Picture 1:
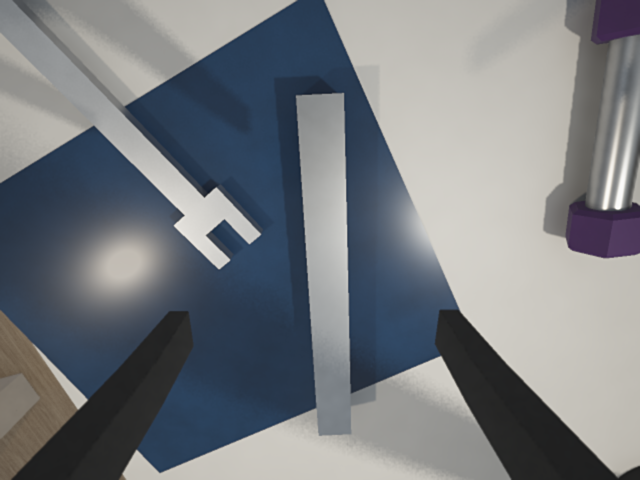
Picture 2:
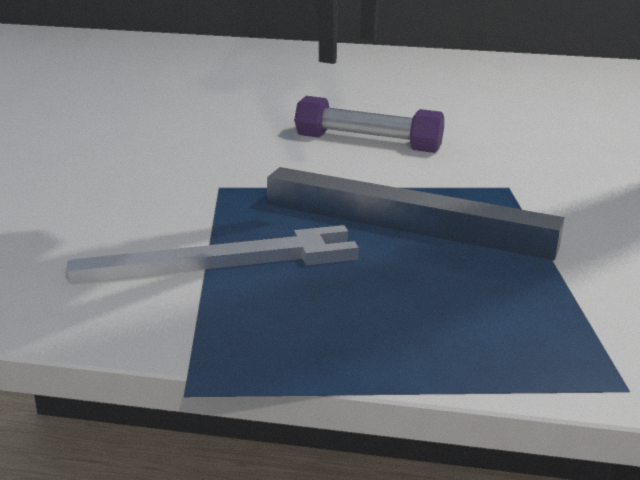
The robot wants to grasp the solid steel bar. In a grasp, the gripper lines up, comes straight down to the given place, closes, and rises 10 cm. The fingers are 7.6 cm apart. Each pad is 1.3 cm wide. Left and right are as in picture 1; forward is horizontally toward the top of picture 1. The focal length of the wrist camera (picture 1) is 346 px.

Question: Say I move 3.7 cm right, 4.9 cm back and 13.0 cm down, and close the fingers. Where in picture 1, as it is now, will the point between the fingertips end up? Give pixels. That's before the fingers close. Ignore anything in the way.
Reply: (366, 280)

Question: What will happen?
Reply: A finger hits the solid steel bar on the way in.

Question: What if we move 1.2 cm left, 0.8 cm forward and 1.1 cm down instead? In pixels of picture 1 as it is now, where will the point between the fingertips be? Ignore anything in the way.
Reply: (278, 288)

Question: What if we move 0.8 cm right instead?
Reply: (341, 327)

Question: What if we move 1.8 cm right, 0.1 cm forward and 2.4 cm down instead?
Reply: (364, 288)

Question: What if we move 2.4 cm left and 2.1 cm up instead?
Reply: (221, 378)

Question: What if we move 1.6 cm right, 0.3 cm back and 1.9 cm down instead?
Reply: (358, 303)

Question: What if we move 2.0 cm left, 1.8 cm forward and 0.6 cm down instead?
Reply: (249, 268)

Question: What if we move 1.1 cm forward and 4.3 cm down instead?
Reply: (314, 244)
